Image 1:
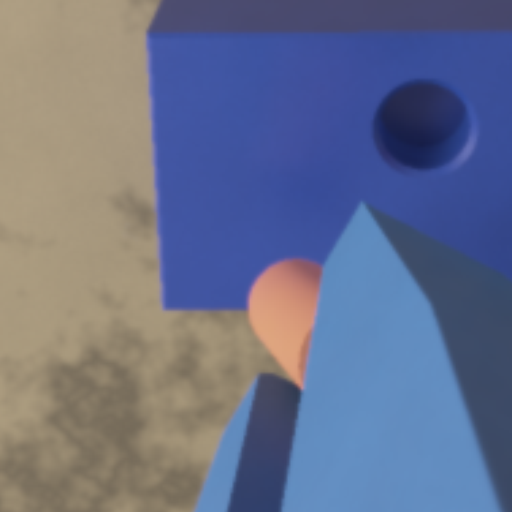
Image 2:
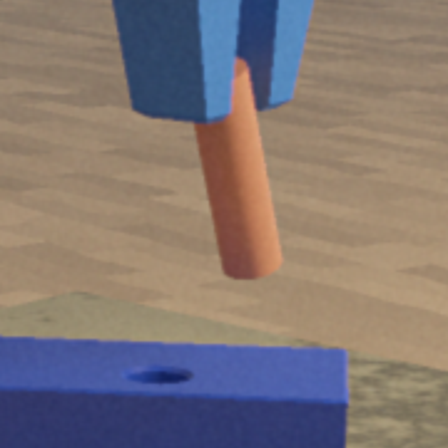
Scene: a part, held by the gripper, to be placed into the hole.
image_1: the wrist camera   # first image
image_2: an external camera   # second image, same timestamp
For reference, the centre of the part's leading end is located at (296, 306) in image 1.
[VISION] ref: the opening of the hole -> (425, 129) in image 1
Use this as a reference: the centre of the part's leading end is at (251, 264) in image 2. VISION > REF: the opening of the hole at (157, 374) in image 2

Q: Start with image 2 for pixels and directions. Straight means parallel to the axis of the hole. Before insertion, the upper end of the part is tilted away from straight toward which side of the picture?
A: Left

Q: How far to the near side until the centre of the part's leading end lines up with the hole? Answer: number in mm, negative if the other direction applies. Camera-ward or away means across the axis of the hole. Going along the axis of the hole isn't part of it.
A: 15.5

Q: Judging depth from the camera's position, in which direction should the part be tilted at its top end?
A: Away from the camera's position

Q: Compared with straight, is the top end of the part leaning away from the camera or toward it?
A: Toward
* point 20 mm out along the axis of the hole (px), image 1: (432, 185)
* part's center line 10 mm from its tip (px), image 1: (308, 317)
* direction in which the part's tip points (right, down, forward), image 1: [-0.23, -0.04, 0.97]
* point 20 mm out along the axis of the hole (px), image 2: (160, 271)
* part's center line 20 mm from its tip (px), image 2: (234, 173)
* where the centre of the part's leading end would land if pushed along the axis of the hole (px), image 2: (248, 356)
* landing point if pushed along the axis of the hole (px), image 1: (301, 245)

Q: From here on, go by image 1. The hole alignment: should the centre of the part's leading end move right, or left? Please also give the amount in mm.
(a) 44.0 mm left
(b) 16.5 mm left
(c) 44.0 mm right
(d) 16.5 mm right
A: d

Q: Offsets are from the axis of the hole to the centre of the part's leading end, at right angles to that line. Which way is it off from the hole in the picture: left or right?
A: Left
